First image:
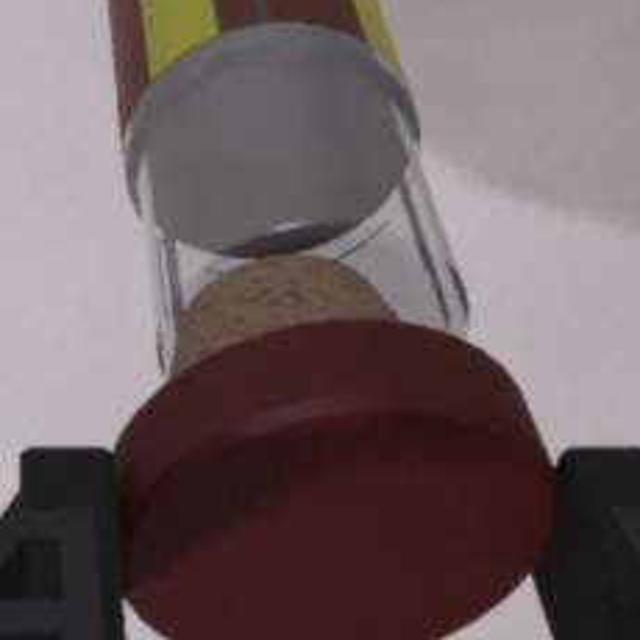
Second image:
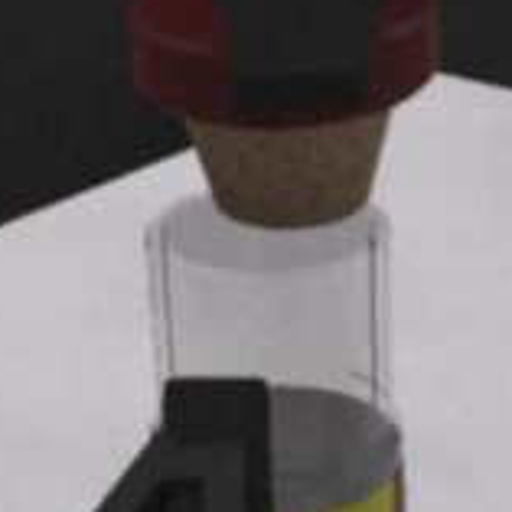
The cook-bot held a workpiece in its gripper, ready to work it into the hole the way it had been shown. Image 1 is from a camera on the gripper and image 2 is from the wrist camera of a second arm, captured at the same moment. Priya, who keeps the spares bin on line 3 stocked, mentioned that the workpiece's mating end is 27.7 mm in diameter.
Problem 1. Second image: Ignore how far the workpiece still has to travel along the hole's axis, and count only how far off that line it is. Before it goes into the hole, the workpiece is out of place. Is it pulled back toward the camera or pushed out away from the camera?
Pushed out
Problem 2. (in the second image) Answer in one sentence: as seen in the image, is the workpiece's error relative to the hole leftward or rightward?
Its error is rightward.
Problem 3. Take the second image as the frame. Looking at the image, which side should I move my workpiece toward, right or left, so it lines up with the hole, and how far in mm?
Left, 3 mm
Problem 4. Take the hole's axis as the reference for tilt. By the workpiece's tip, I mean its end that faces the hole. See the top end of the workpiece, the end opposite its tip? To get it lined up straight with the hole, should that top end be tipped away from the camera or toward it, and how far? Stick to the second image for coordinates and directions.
Away from the camera, 3 degrees.
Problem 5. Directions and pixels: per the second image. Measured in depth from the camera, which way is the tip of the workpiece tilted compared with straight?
Away from the camera
